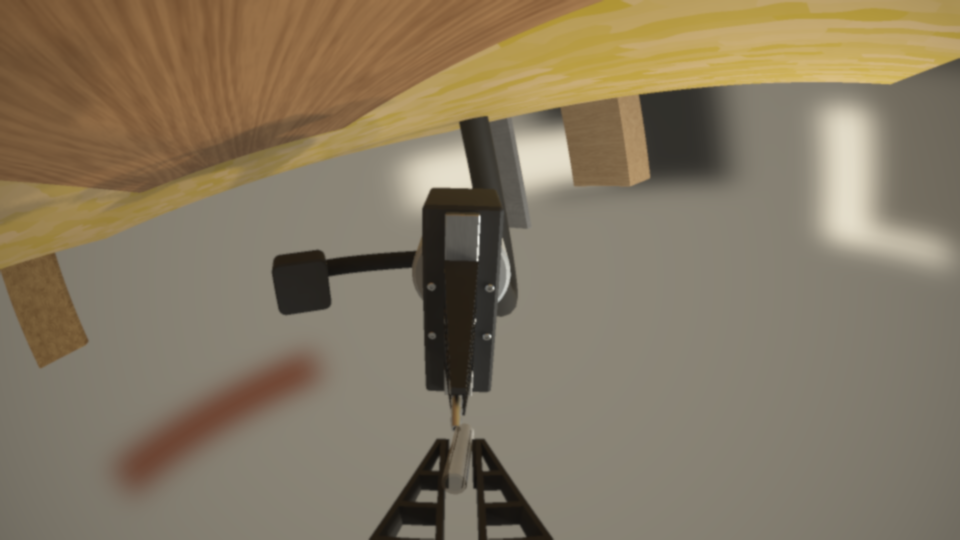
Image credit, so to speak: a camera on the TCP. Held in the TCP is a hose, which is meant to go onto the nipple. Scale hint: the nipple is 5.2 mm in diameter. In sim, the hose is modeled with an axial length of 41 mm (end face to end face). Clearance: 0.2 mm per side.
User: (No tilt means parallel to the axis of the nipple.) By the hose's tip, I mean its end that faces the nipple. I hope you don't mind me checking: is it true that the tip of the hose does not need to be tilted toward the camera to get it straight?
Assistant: No
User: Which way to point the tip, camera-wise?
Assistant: Toward the camera.
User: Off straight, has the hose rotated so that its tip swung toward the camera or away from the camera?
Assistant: Away from the camera
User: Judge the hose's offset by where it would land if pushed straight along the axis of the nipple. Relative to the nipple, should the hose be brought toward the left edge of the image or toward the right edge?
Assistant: It should be brought toward the left edge.
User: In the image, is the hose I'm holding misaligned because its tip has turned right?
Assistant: Yes
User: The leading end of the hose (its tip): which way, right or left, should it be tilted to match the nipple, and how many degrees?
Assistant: Left, 5°
